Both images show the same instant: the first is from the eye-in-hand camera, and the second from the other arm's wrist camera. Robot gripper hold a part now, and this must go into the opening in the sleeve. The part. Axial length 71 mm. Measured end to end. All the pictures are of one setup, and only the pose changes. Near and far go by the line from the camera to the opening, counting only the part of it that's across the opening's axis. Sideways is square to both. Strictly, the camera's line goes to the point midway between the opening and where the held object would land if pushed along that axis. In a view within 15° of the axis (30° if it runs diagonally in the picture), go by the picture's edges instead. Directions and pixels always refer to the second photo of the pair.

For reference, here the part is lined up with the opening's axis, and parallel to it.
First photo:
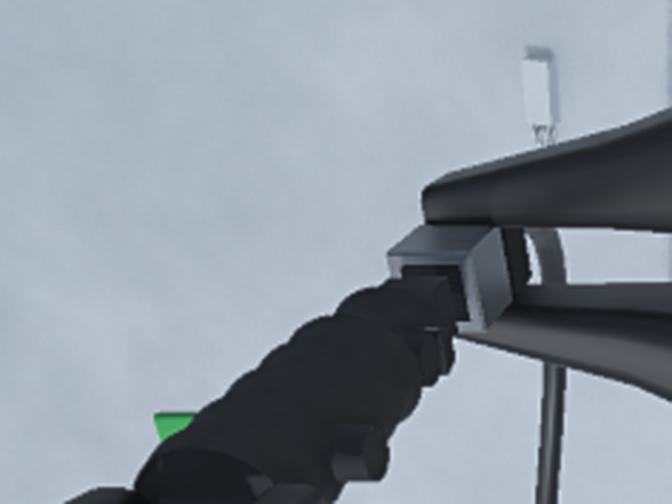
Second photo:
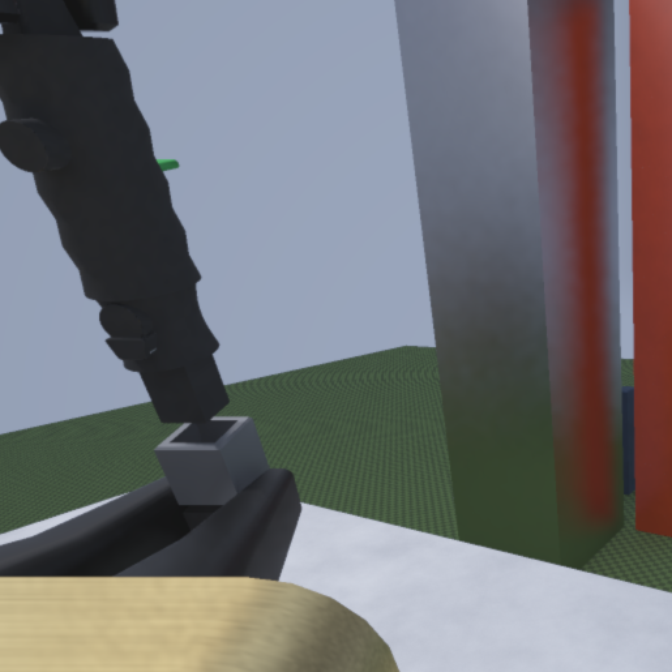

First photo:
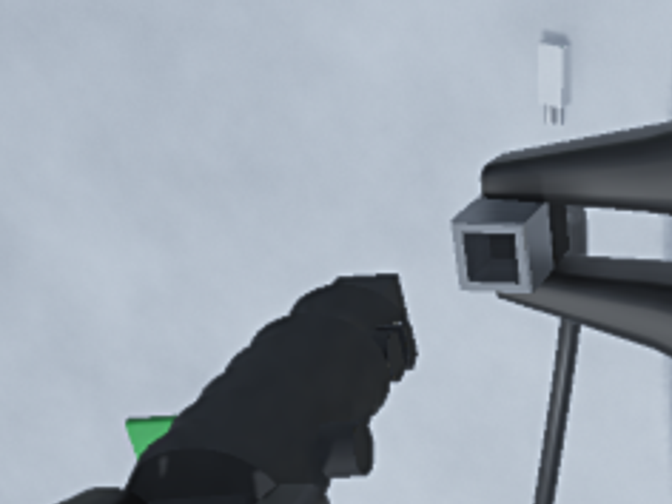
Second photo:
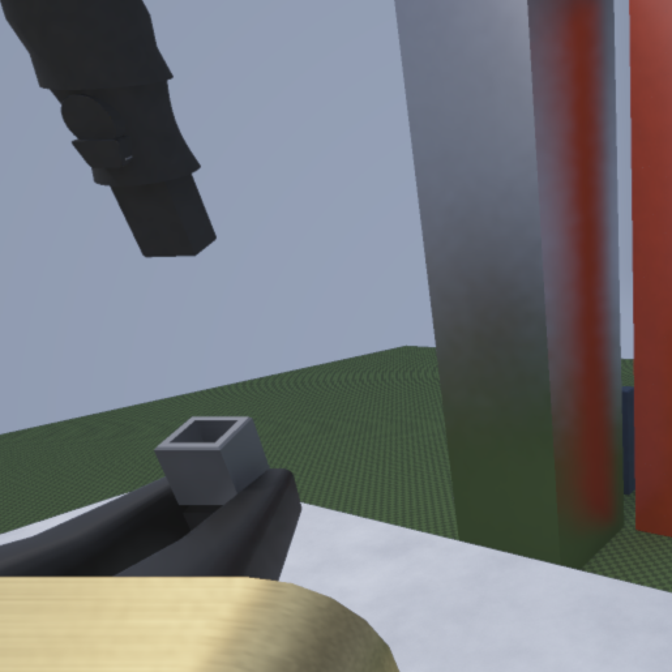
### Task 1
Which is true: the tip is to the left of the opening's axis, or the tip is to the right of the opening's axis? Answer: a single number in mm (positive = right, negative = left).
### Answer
6.5
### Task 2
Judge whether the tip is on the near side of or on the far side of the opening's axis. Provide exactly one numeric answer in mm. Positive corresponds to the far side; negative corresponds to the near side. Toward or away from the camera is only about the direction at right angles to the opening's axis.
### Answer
1.2

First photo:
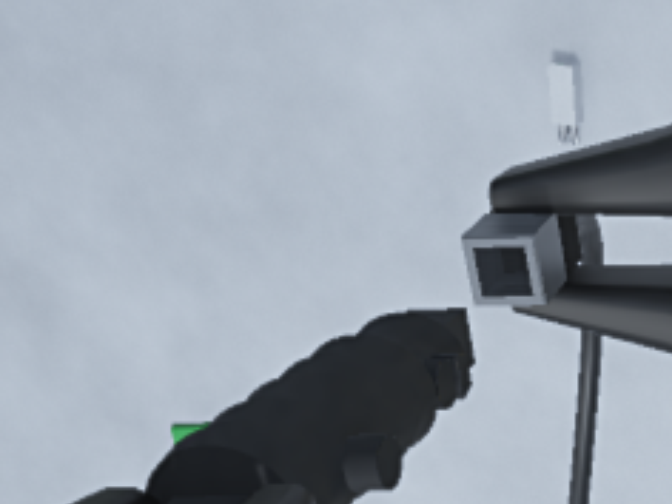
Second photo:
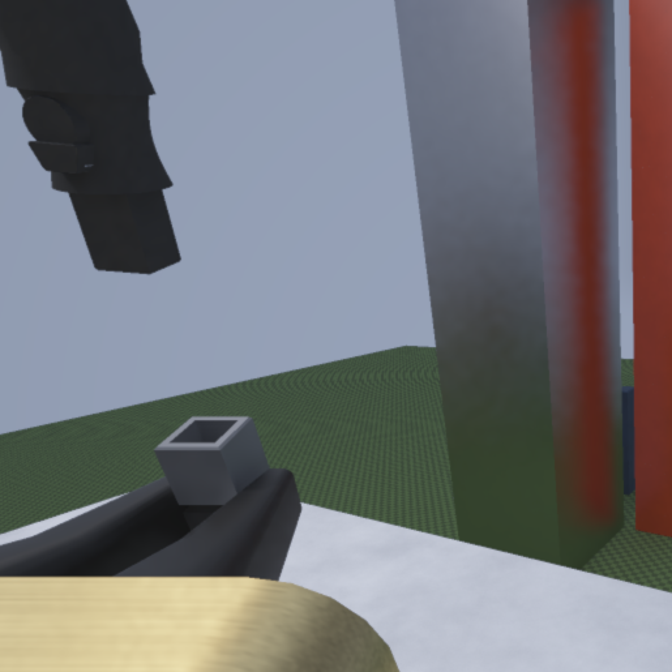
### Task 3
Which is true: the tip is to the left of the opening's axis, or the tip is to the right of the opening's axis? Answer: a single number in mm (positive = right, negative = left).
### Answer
0.3
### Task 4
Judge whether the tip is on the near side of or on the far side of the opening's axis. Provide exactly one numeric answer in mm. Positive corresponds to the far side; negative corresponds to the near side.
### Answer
-2.4

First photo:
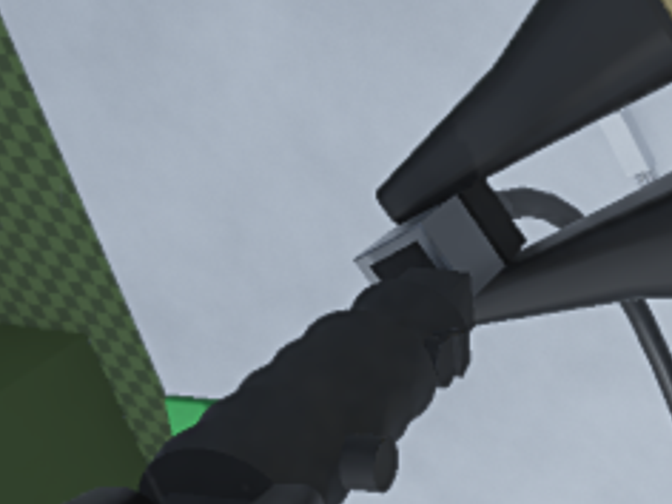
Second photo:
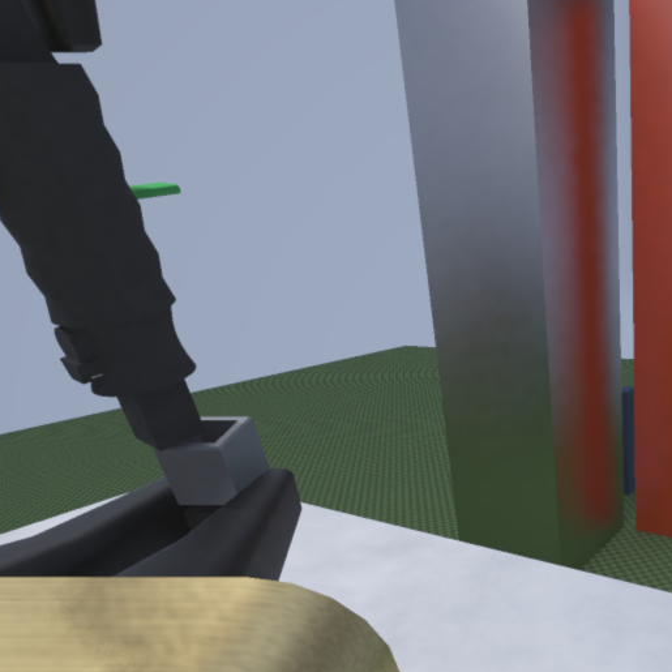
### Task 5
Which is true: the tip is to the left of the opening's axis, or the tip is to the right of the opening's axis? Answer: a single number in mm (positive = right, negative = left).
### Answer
-4.8
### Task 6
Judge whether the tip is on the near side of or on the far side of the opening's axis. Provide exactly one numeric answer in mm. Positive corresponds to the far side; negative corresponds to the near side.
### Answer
-0.1

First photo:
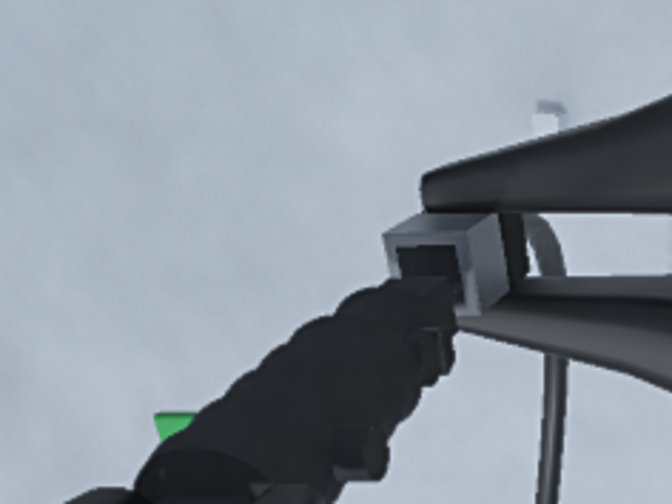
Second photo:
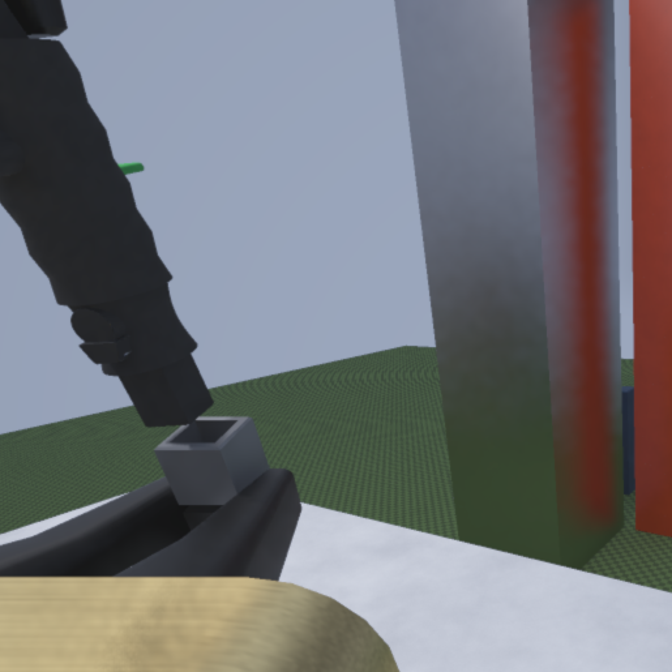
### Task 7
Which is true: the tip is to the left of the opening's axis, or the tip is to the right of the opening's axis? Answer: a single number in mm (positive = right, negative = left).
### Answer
-2.3
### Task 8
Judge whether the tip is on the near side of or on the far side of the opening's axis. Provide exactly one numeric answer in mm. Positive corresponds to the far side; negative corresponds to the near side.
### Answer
1.9
